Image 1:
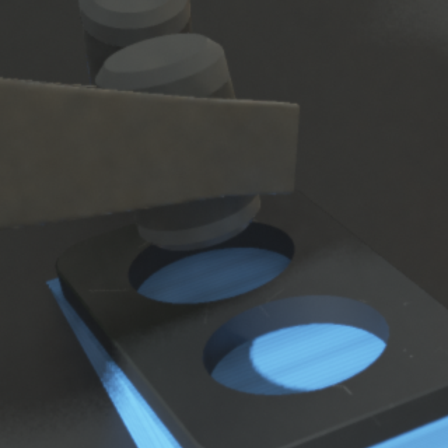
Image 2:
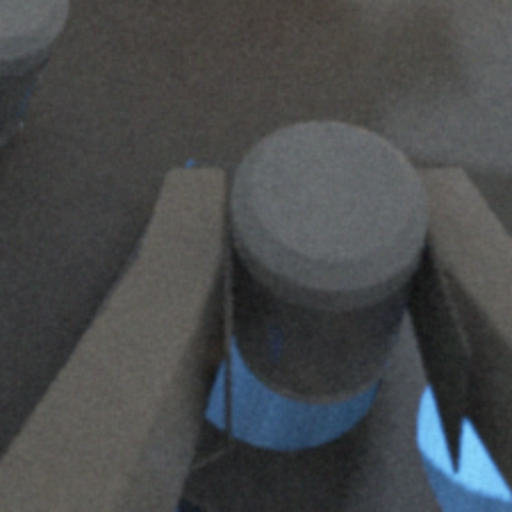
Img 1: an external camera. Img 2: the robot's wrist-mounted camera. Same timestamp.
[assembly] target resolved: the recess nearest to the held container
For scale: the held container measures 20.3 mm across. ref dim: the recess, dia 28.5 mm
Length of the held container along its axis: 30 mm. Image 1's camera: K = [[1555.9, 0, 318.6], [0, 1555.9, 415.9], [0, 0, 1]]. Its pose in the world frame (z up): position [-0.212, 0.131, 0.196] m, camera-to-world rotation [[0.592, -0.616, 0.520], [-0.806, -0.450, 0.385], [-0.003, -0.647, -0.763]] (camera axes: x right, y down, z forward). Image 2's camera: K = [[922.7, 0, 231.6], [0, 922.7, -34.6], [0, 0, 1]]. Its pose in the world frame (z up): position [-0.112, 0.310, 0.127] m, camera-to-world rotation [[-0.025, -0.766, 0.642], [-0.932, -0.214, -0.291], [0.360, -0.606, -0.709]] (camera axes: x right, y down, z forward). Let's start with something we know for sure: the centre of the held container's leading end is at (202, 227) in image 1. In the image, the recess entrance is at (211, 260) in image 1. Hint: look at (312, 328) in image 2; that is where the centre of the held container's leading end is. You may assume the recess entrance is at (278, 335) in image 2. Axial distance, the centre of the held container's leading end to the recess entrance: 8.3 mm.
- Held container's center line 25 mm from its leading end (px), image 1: (163, 82)
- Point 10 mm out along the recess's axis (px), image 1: (200, 206)
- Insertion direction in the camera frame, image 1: [0.14, 0.83, 0.55]
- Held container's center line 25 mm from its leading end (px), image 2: (327, 214)
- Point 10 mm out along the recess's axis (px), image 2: (288, 297)
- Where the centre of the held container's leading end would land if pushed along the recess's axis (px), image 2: (303, 358)
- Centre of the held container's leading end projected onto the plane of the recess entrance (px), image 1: (211, 272)
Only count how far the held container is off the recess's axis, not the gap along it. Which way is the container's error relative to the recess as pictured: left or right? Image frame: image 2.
Right
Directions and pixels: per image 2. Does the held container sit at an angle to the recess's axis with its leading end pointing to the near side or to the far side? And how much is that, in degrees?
Far side, 2°
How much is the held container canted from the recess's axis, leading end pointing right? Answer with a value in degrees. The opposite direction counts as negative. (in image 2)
4
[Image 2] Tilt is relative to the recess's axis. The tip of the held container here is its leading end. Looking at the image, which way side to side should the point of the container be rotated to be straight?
Left
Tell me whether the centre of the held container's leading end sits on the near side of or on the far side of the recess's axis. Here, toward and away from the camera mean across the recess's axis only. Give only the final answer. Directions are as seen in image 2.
Near side
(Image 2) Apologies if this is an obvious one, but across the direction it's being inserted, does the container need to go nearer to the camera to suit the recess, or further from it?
further
